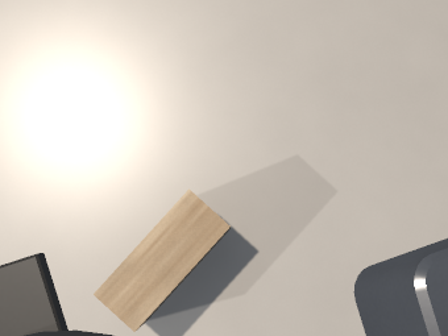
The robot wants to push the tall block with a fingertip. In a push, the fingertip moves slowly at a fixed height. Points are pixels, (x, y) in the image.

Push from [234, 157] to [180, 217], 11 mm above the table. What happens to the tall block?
It slides, and turns counterclockwise by about 10° (seen from above).
